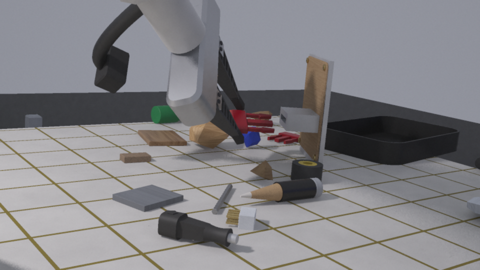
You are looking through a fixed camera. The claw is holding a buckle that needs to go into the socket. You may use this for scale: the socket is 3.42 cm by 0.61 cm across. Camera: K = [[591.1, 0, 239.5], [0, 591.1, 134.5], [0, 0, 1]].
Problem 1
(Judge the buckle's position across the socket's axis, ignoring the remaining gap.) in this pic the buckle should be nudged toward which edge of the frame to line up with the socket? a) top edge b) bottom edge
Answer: a
